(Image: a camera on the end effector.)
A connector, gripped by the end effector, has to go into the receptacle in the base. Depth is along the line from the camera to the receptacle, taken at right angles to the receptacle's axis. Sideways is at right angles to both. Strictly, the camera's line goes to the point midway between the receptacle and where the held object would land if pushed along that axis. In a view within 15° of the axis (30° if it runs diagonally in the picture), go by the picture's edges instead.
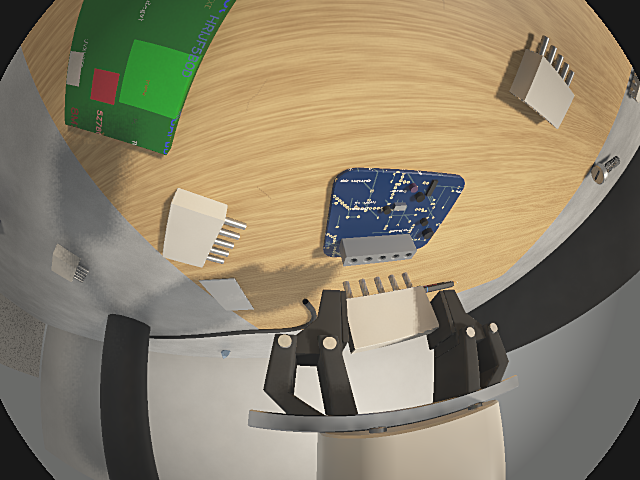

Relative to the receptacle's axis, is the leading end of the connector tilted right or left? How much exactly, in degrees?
left, 3.0°
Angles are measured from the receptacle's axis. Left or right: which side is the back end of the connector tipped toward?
Right
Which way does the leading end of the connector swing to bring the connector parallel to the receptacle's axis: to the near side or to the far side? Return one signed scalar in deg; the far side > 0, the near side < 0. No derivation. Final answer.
-3.9
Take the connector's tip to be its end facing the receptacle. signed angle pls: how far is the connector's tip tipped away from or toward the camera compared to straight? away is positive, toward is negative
+3.9°
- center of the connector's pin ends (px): (376, 278)
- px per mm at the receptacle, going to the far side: 0.9
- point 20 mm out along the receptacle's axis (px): (392, 292)
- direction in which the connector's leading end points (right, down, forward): [-0.17, -0.74, 0.65]
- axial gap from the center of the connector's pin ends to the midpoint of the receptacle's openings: 10.7 mm
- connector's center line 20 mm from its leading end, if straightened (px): (387, 316)
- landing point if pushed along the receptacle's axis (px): (371, 259)
